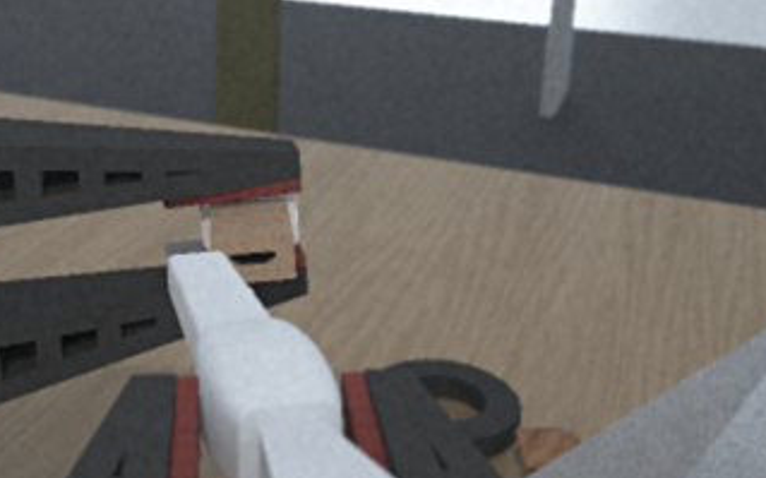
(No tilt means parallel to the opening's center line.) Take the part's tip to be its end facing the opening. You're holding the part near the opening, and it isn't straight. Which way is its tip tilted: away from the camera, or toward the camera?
away
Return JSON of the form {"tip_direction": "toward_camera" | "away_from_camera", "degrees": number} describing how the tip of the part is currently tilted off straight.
{"tip_direction": "away_from_camera", "degrees": 5}
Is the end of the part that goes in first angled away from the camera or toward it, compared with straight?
away
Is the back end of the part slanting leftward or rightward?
It slants rightward.
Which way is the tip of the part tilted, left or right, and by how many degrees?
Left, 11 degrees
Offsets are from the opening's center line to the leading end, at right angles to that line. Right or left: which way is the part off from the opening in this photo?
It's off to the left.
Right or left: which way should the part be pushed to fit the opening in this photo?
It should be pushed to the right.
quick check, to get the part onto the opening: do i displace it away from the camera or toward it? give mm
away from the camera, 3.3 mm
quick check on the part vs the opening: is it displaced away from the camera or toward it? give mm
toward the camera, 3.3 mm
